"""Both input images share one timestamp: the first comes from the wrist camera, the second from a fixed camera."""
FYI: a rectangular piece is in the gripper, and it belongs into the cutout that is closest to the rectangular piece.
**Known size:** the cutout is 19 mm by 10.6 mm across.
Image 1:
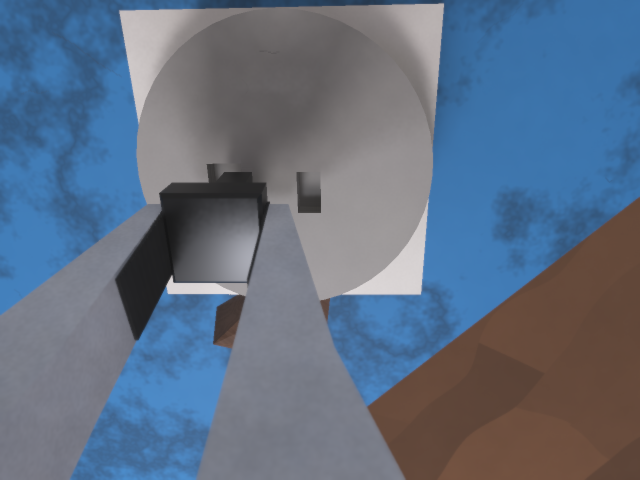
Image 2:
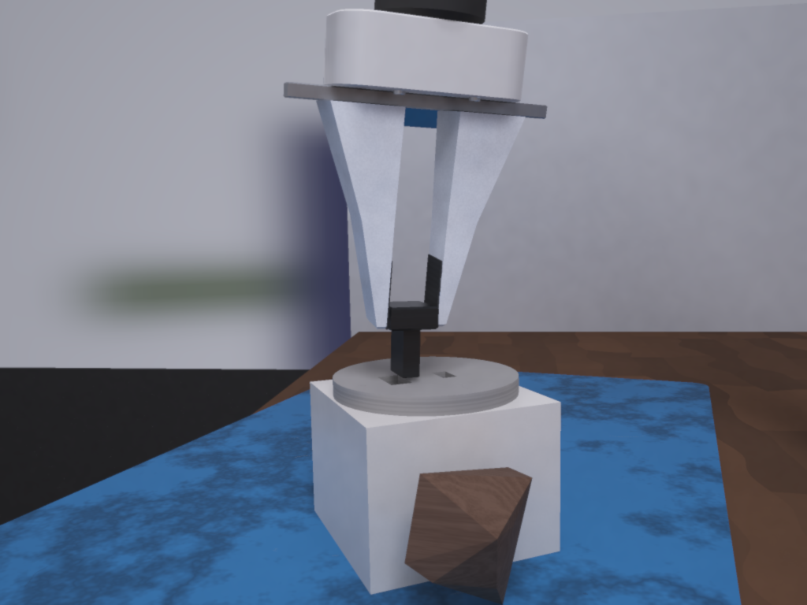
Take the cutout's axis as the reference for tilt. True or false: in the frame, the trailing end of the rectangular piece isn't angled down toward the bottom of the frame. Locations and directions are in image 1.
False

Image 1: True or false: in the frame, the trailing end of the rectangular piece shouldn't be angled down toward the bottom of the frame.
True

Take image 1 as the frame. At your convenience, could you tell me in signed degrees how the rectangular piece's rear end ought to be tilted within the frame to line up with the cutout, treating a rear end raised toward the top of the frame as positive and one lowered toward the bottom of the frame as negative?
+2°

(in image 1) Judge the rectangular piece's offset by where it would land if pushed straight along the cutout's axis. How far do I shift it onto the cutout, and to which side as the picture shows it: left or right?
4.9 mm to the left

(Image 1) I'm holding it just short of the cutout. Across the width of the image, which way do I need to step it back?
To the left.

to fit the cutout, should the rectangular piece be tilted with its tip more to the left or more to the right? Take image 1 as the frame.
right

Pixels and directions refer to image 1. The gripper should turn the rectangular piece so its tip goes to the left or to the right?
So the tip goes to the right.

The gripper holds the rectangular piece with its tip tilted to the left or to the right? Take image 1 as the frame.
The tip is tilted to the left.

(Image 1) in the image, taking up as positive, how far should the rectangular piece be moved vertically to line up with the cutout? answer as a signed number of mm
+0.8 mm

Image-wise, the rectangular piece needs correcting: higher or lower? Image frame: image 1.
Higher
